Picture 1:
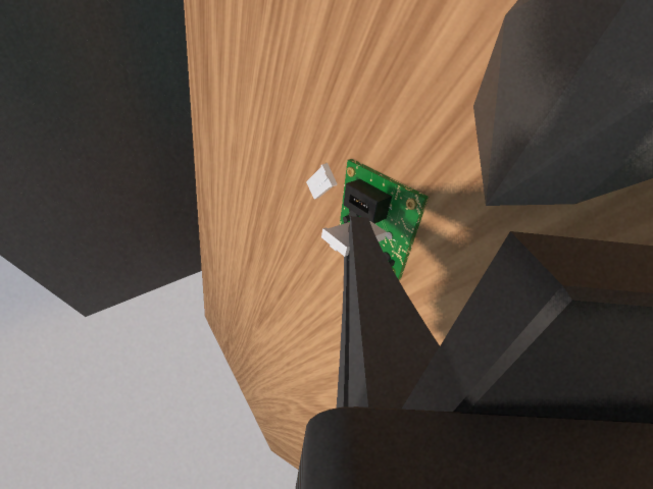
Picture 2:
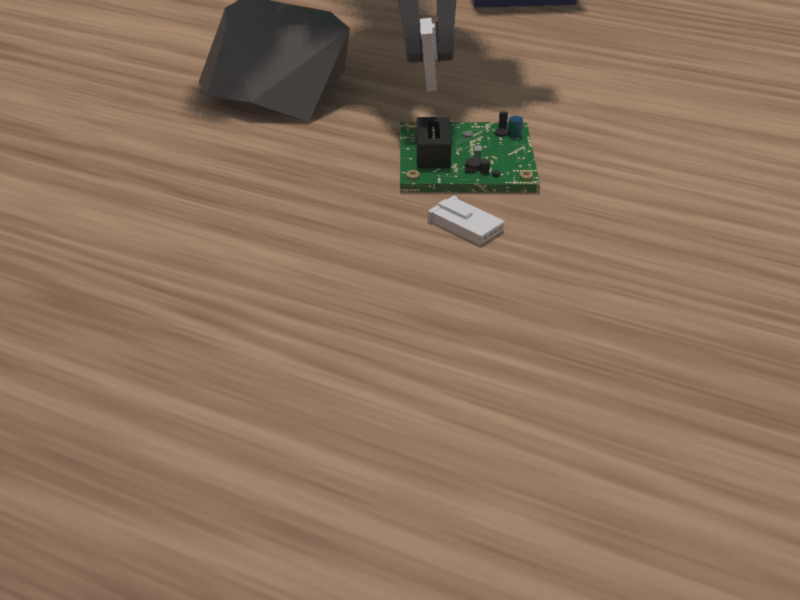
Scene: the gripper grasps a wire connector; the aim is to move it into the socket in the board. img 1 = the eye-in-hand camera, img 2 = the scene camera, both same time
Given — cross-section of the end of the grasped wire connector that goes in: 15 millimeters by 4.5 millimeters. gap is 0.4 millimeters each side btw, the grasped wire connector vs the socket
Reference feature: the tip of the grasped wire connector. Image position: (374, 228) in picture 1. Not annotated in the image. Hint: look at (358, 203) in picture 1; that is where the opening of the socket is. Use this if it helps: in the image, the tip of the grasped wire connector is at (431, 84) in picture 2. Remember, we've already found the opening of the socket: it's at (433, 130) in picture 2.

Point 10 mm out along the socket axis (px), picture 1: (345, 208)
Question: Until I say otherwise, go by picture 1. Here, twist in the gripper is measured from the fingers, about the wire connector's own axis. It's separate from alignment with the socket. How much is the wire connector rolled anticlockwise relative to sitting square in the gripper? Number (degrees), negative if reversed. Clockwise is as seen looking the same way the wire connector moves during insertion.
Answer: 0
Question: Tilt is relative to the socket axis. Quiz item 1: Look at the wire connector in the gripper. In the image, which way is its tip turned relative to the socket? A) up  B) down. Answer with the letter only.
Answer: B
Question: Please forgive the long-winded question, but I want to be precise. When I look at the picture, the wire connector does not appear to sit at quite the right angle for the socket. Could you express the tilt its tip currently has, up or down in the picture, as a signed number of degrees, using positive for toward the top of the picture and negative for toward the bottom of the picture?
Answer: -5°
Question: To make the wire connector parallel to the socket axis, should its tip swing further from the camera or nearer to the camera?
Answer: Nearer
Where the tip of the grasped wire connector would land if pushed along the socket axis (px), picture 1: (389, 221)
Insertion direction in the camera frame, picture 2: [0.00, 0.80, 0.60]
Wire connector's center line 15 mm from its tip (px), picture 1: (353, 235)
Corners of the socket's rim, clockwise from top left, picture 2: (427, 121), (439, 121), (440, 138), (428, 138)
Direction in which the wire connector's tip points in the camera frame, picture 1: [0.77, -0.26, 0.58]
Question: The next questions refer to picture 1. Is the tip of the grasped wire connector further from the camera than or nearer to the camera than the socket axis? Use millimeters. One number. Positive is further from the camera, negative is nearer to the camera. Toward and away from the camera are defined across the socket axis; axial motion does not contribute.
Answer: -16.7
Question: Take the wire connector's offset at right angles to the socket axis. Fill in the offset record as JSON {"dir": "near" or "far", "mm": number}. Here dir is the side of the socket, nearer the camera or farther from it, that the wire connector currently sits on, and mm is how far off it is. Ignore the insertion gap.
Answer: {"dir": "near", "mm": 16.7}
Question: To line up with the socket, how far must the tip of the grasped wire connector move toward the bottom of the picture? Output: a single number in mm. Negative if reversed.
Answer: -15.4
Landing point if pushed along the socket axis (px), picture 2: (430, 106)
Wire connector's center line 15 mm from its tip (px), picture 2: (428, 52)
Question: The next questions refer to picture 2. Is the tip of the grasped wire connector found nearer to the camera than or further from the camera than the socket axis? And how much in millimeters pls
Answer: Further, 22.7 mm
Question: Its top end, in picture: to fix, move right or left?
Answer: right
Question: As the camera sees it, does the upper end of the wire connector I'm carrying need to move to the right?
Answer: Yes
